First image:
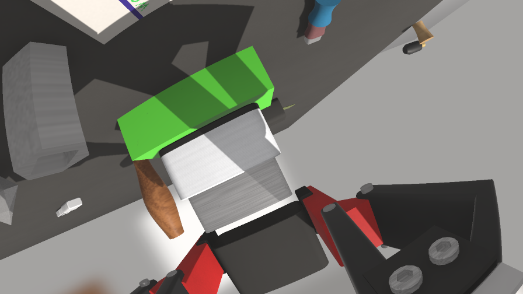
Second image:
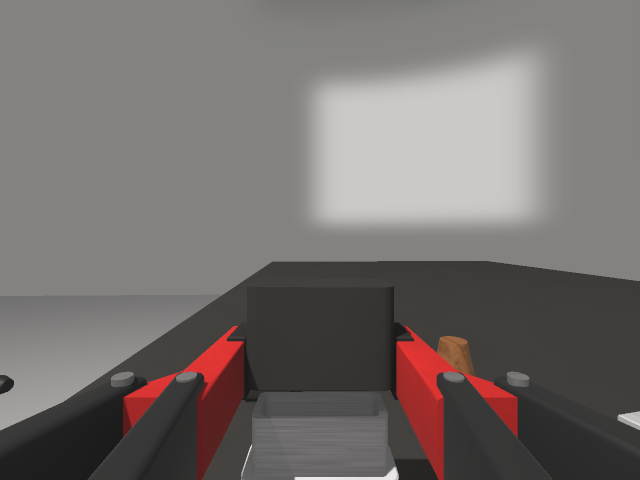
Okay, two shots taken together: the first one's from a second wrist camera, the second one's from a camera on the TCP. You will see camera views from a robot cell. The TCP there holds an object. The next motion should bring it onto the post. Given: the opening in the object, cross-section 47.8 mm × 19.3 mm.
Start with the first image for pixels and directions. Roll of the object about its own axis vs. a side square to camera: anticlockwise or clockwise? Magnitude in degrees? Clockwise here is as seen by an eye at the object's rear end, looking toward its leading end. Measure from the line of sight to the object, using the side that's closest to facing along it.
Anticlockwise, 9.8°
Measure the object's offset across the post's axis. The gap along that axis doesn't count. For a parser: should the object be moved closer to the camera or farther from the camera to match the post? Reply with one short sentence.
It should be moved closer to the camera.
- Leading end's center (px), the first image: (256, 224)
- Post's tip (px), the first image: (248, 210)
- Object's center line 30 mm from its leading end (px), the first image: (280, 268)
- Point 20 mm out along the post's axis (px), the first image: (266, 243)
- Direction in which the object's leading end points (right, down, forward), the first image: [-0.43, -0.90, 0.00]
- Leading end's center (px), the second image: (320, 376)
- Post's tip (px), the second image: (319, 404)
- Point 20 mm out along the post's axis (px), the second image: (319, 348)
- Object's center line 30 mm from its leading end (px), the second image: (320, 294)
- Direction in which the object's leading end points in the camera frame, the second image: [0.00, 1.00, 0.00]
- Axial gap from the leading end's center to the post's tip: 9.0 mm
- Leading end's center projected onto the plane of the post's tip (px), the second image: (320, 400)
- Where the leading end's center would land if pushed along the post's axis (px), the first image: (248, 209)
